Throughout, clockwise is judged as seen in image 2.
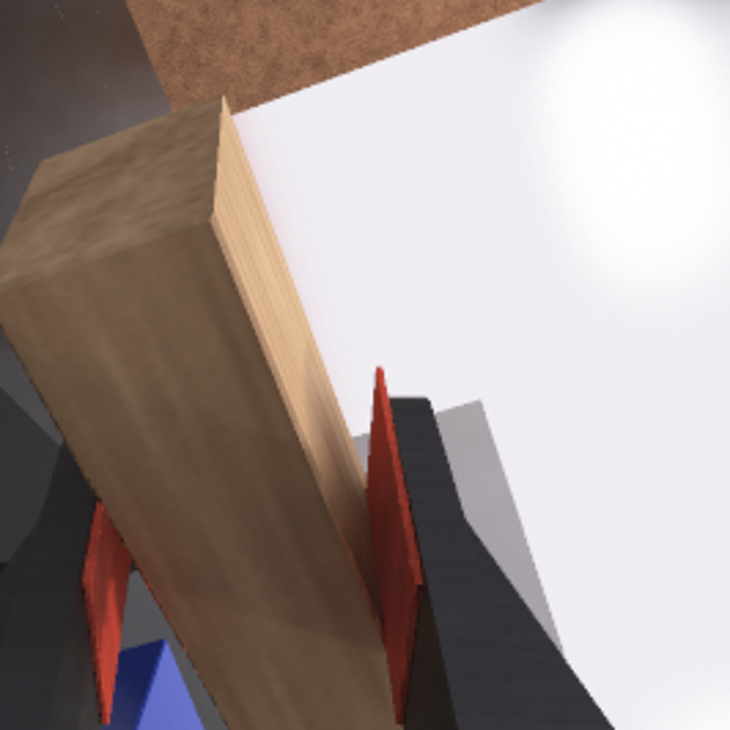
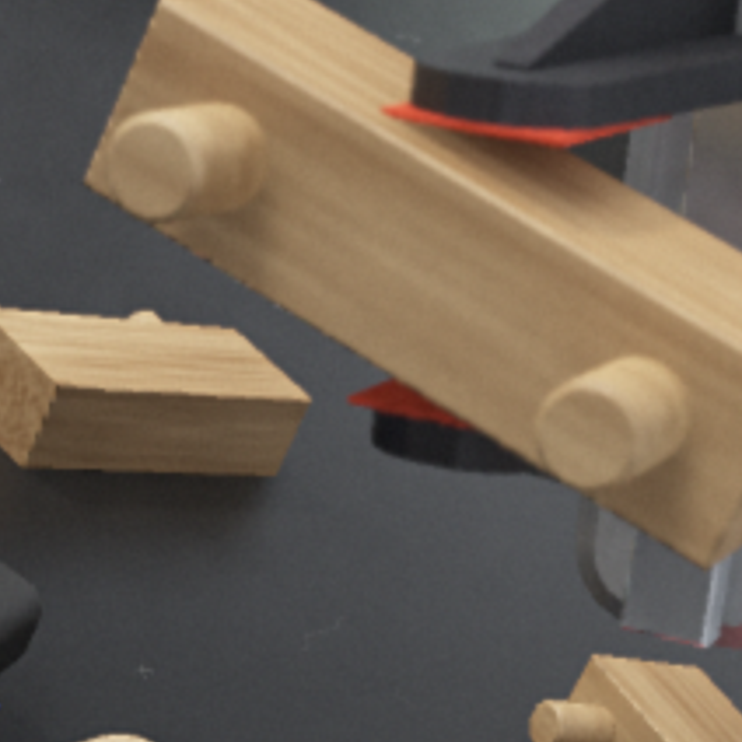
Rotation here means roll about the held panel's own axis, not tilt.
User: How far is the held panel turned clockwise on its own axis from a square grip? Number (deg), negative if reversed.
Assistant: +20.0
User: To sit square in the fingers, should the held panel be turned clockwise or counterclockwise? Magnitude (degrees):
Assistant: 20.0 degrees counterclockwise
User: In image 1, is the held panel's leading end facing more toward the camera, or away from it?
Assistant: Away
